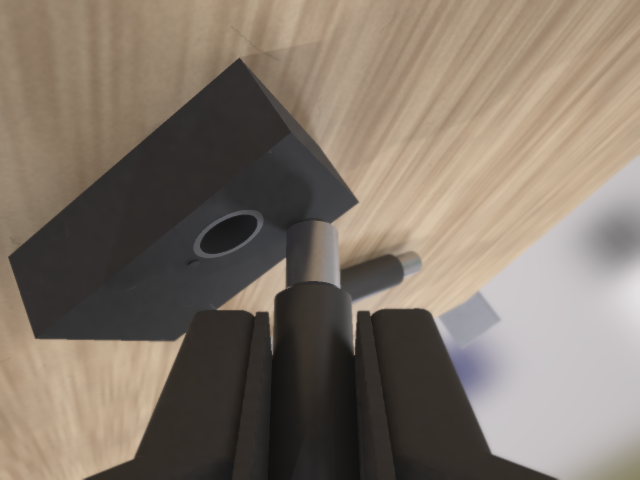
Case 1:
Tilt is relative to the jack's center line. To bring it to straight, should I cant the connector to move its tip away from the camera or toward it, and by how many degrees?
Tip toward the camera, 9°

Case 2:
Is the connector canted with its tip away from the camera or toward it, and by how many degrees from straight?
Tip away from the camera, 9°

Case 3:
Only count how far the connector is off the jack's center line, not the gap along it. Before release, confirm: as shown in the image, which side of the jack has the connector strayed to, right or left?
Right

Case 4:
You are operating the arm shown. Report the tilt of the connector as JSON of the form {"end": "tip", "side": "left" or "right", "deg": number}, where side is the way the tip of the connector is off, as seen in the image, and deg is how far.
{"end": "tip", "side": "right", "deg": 29}

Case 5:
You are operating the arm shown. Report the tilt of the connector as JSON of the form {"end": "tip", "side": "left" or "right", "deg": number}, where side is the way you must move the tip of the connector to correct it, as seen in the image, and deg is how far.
{"end": "tip", "side": "left", "deg": 29}

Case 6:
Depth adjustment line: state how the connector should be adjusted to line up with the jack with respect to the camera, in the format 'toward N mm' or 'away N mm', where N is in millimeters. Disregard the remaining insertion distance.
toward 11 mm

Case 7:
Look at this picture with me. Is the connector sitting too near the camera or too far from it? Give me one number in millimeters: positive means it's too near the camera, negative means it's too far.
-11 mm
